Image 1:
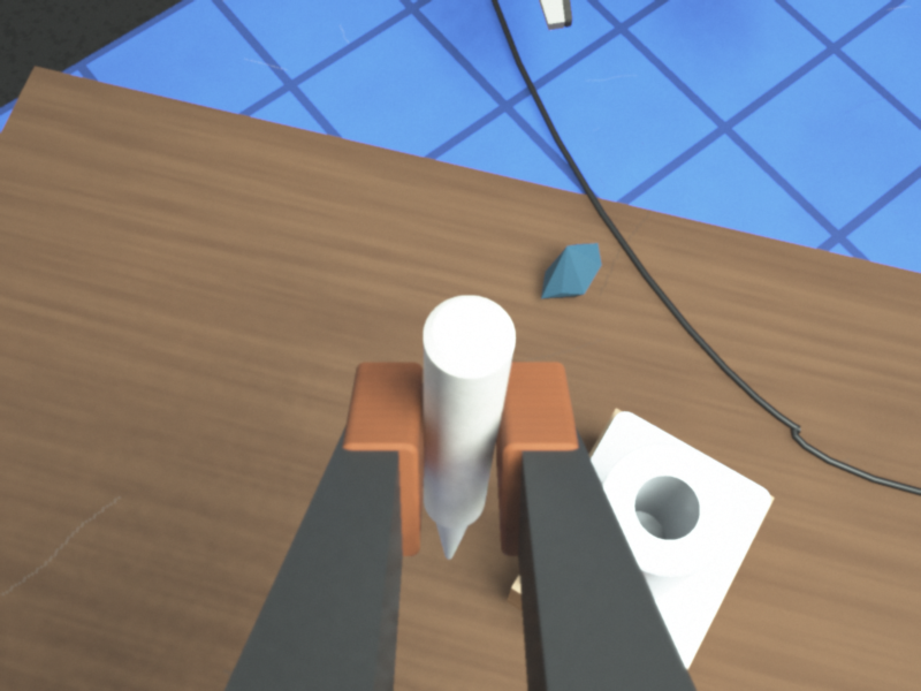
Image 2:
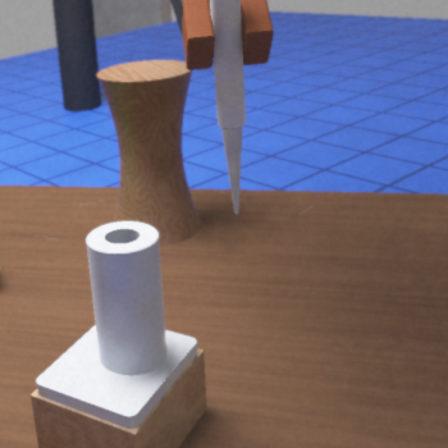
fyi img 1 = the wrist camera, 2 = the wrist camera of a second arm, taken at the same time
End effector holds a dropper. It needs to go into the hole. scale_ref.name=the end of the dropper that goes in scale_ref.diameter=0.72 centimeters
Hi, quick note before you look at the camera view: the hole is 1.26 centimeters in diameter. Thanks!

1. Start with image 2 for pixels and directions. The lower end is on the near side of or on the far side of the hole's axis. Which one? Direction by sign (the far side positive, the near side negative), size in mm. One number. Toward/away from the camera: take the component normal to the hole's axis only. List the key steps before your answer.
Image 2: lower end at [236, 213], hole at [122, 236]
Image 1: lower end at [448, 555], hole at [667, 507]
Let g be the gap along the axis, d the offset away from image 2's camera, and s the offset to the right in image 2
s ≈ 40.4 mm
In image 2 it looks 4.7 mm out along the axis: 0.91 g + 0.42 d - 0.04 s = 4.7
In image 1 it looks -33.6 mm out along the axis: 0.29 g - 0.71 d - 0.64 s = -33.6
Solving: g = 1.6 mm, d = 11.6 mm
So: 11.6
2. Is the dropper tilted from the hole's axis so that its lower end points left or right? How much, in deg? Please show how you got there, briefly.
Lower end at [236, 213]
50 mm back along its center line: [229, 78]
If it were straight, that would be at [232, 75]
The difference has a component of 4.3 px left
At about 3.1 px/mm, that's 4.3 / 3.1 = 1.4 mm
Its top leans asin(1.4 / 50) = 2° that way, so its lower end points right
So: right, 2°
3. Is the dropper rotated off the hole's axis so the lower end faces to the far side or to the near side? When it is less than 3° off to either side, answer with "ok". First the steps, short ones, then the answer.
Lower end at [236, 213]
50 mm back along its center line: [229, 78]
If it were straight, that would be at [232, 75]
The difference has a component of 3.1 px to the near side
At about 0.72 px/mm, that's 3.1 / 0.72 = 4.3 mm
Its top leans asin(4.3 / 50) = 5° that way, so its lower end points to the far side
So: far side
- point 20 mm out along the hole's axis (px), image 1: [690, 482]
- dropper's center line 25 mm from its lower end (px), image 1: [452, 516]
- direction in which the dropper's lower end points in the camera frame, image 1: [-0.03, 0.44, 0.90]
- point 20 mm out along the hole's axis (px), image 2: [117, 182]
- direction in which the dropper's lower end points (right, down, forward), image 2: [0.14, 0.90, 0.40]
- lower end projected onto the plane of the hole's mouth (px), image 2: [236, 216]
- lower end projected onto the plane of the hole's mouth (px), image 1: [449, 556]
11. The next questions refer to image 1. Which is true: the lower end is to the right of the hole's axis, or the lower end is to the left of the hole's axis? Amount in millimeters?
left, 41.0 mm
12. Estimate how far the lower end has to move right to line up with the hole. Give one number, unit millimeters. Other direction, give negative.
41.0
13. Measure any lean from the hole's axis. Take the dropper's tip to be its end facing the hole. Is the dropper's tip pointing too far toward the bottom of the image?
Yes
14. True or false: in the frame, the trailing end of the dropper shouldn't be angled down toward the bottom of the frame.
False
